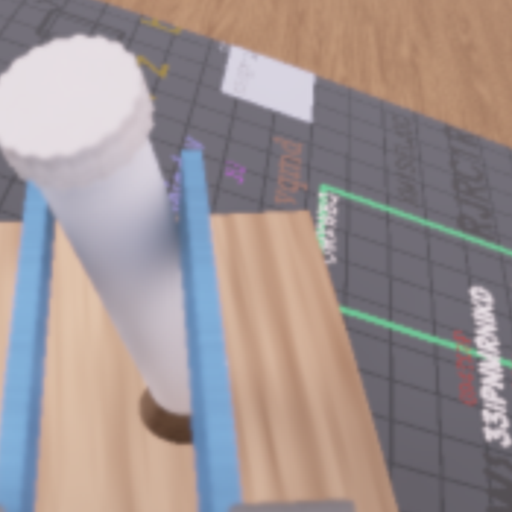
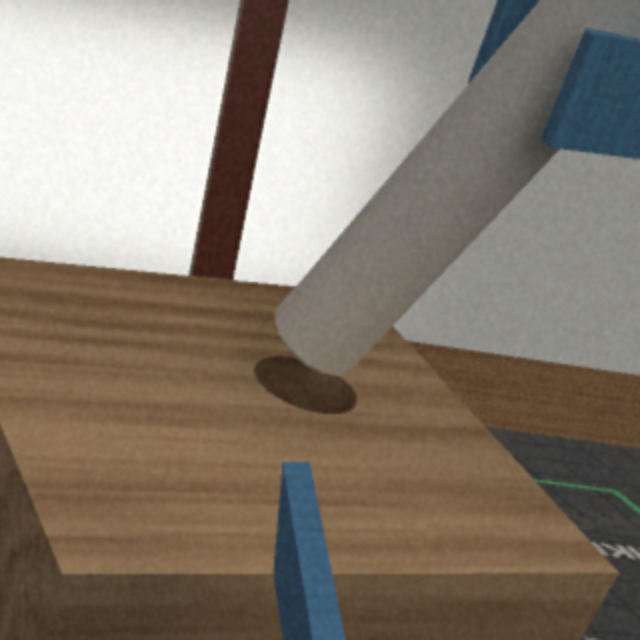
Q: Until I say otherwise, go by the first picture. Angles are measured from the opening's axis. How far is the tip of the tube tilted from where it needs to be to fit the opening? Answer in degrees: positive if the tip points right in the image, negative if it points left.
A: +13°

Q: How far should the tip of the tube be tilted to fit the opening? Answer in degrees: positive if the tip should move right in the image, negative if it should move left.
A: -13°

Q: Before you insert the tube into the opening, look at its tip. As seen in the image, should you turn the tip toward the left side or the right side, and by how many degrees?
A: The left side, 13 degrees

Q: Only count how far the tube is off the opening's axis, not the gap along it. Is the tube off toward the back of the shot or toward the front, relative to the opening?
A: Toward the back

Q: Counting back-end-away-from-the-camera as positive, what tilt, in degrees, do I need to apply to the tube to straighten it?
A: 15 degrees

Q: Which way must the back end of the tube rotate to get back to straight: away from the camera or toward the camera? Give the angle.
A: Away from the camera, 15°

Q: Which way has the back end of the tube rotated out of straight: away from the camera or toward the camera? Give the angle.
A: Toward the camera, 15°
